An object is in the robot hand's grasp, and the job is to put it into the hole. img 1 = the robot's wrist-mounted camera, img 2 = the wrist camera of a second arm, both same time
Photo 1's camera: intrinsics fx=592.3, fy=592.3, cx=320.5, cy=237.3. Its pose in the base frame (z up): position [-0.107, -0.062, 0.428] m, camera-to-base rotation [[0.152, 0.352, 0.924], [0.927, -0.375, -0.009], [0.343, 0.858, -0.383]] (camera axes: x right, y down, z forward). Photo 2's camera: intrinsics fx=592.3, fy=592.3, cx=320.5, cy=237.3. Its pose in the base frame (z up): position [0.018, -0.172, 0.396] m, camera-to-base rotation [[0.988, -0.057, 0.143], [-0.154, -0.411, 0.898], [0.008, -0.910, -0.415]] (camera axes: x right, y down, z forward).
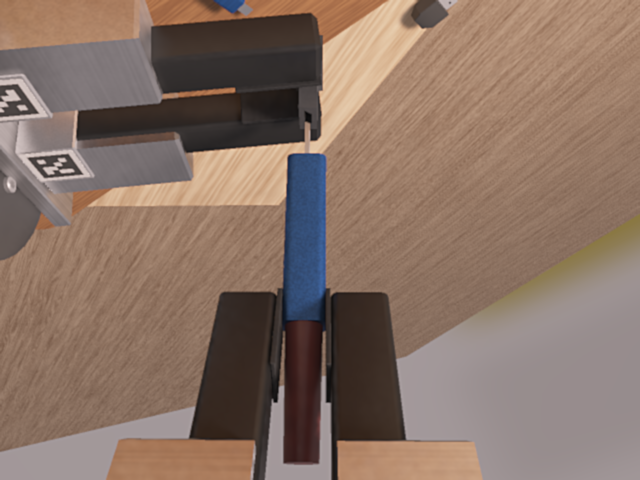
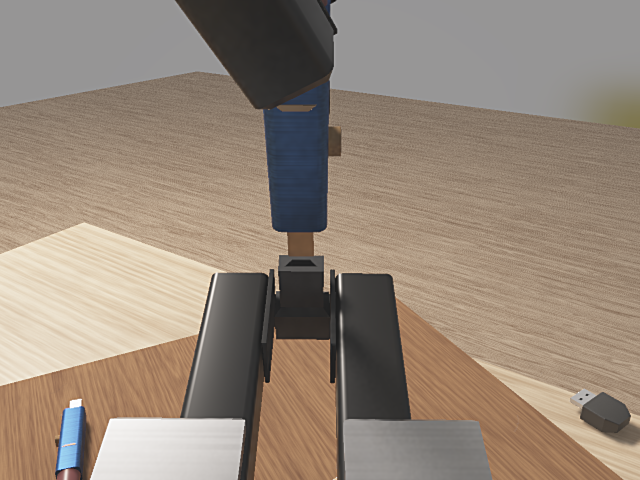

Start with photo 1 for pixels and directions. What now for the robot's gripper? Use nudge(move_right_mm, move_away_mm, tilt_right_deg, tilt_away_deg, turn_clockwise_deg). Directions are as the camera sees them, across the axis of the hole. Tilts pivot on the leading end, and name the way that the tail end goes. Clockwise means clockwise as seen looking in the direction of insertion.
nudge(0.0, -0.1, 0, 0, 0)
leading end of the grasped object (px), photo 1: (307, 127)
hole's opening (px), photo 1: (308, 118)
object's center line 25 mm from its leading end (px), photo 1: (306, 208)
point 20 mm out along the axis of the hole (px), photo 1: (306, 181)
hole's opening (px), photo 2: (301, 263)
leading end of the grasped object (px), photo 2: (301, 254)
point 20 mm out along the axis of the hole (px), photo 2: (299, 195)
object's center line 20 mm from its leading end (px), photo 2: (299, 184)
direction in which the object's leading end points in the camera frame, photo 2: [0.00, 0.71, 0.71]
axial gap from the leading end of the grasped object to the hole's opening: 2.9 mm
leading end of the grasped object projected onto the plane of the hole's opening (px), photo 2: (301, 263)
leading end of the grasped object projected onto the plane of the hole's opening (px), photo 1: (307, 118)
